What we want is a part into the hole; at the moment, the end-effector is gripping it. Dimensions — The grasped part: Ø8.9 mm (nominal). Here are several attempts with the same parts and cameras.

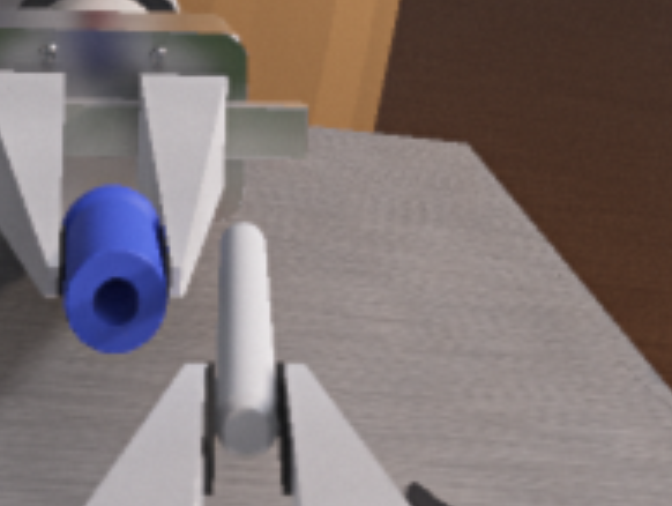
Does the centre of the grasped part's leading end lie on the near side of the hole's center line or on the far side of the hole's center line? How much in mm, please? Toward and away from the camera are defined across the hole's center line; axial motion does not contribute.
Near side, 5 mm
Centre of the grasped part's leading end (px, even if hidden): [242, 243]
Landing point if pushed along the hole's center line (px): [241, 241]

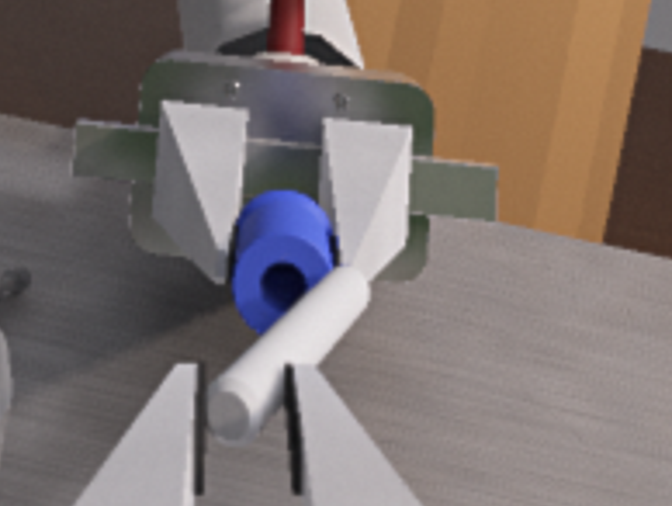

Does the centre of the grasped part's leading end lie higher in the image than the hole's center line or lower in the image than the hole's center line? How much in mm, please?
0 mm

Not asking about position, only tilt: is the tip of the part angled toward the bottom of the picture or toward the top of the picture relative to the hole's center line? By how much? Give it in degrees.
0 degrees
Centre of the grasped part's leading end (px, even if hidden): [348, 289]
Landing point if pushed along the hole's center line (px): [347, 286]

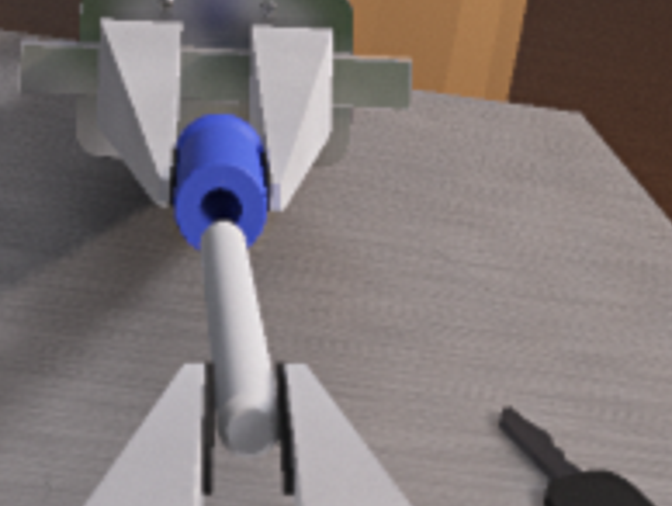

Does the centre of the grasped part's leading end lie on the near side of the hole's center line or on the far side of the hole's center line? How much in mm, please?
Near side, 2 mm

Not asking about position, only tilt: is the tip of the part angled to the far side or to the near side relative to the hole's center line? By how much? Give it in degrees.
0 degrees
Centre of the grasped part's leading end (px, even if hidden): [222, 242]
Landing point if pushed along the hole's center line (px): [220, 201]

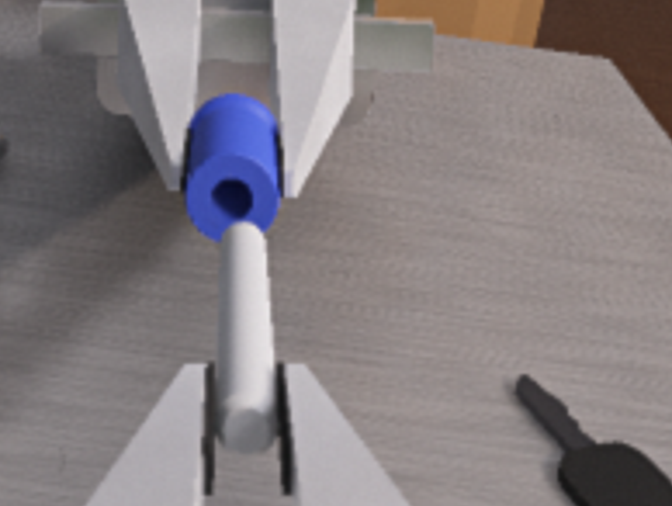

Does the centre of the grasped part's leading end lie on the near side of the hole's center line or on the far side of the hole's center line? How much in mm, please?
0 mm

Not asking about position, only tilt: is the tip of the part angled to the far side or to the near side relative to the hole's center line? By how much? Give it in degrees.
Far side, 5 degrees
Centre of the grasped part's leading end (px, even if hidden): [242, 243]
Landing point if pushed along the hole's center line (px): [242, 197]

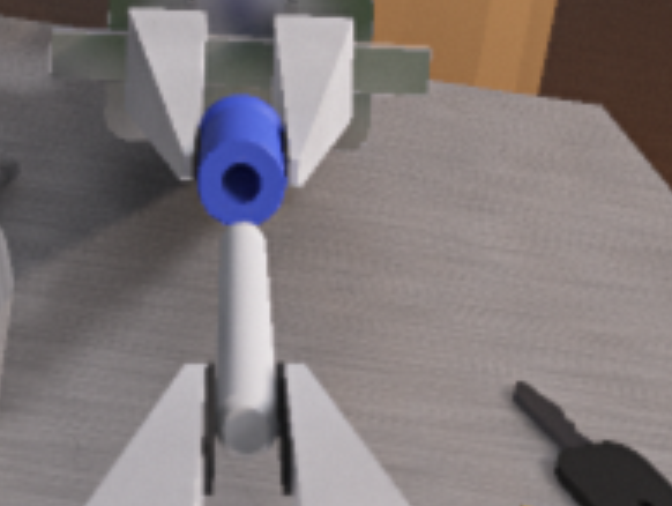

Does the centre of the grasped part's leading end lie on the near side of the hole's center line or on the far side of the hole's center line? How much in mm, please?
0 mm

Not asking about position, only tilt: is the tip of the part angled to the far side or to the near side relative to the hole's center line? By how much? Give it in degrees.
0 degrees
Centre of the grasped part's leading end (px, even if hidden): [242, 243]
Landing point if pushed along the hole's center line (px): [241, 183]

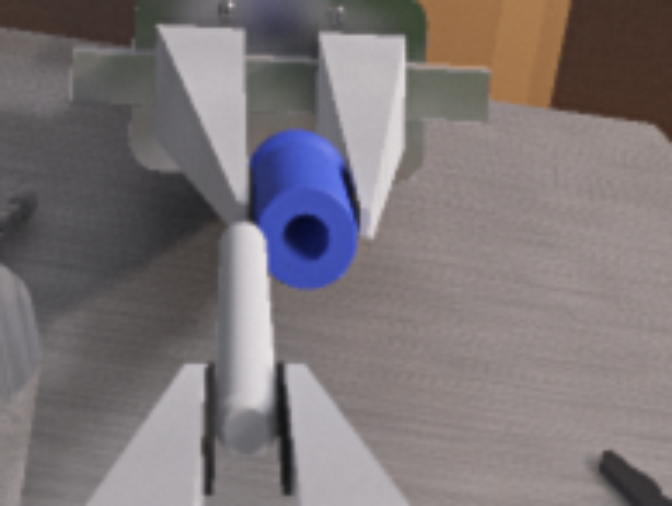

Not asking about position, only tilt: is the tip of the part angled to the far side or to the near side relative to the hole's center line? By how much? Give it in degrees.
0 degrees
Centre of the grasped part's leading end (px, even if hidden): [242, 243]
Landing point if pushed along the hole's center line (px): [242, 241]

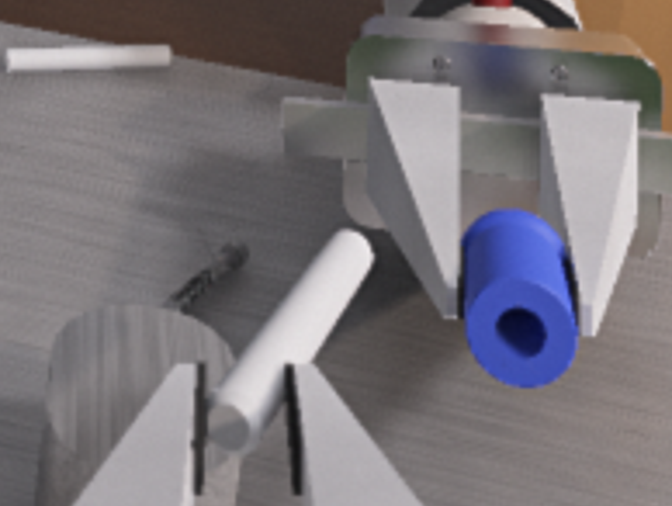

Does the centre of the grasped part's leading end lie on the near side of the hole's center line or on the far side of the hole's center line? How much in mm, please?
Near side, 10 mm

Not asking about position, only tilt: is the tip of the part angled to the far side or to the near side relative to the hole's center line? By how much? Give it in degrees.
Near side, 1 degree
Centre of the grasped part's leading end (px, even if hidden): [350, 251]
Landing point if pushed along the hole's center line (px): [350, 250]

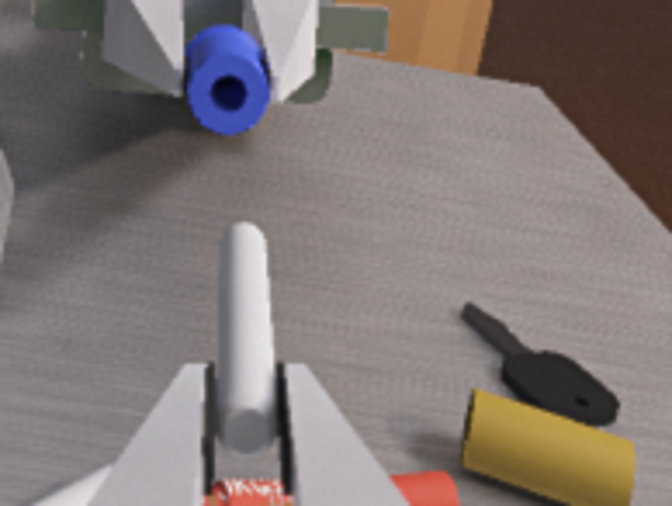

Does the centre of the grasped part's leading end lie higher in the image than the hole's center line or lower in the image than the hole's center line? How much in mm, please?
Lower, 16 mm

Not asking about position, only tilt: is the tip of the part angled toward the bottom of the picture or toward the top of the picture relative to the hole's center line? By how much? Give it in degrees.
Up, 2 degrees
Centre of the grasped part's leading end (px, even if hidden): [242, 243]
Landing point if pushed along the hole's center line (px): [226, 159]
